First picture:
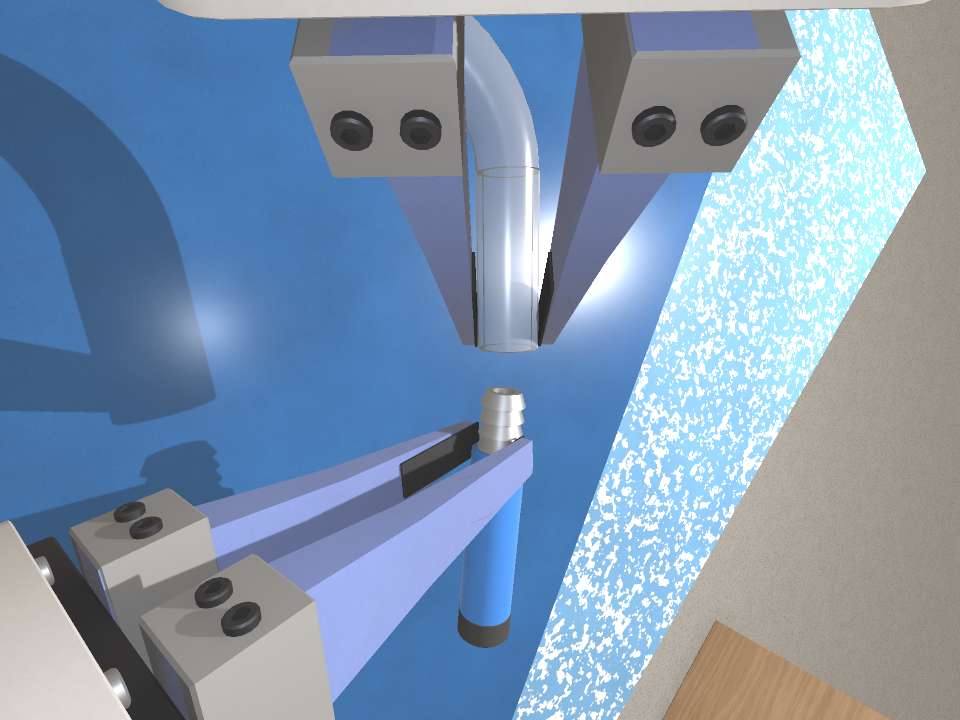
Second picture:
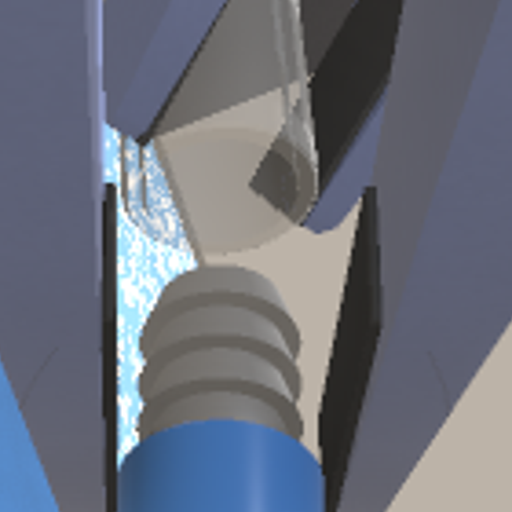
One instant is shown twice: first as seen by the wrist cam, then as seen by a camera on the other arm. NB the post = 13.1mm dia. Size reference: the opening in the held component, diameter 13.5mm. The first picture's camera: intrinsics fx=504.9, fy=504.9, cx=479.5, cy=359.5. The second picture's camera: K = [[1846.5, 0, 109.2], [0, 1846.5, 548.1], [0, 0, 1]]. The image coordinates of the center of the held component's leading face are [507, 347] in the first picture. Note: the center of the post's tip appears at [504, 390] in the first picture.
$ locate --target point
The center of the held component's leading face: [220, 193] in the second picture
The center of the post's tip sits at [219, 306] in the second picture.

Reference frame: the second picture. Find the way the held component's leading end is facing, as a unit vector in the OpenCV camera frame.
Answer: [0.03, 0.87, -0.49]
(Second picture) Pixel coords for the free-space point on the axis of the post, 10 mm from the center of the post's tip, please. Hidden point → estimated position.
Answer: [219, 215]
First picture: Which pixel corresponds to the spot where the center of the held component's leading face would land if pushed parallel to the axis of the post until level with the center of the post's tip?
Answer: [504, 391]
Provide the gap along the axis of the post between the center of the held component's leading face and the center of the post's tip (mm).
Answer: 12.5 mm
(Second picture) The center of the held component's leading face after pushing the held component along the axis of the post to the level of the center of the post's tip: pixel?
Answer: [219, 305]
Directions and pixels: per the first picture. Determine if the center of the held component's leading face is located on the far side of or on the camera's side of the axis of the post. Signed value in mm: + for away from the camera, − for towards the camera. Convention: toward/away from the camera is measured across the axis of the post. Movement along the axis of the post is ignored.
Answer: -0.1
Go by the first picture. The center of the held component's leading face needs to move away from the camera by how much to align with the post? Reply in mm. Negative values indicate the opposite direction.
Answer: +0.1
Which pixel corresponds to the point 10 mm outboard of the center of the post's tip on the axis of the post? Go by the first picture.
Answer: [507, 356]
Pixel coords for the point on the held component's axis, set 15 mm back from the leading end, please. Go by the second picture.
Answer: [209, 64]
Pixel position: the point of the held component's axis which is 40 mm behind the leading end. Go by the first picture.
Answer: [507, 199]
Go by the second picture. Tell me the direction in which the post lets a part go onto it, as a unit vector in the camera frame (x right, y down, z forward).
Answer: [-0.03, 0.84, -0.54]
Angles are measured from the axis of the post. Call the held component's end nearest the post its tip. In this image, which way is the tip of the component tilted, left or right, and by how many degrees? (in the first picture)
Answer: Right, 5.0 degrees
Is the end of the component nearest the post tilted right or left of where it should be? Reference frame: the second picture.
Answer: right
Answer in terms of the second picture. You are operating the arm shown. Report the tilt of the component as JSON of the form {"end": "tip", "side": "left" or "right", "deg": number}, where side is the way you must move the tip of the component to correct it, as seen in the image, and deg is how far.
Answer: {"end": "tip", "side": "left", "deg": 3.6}
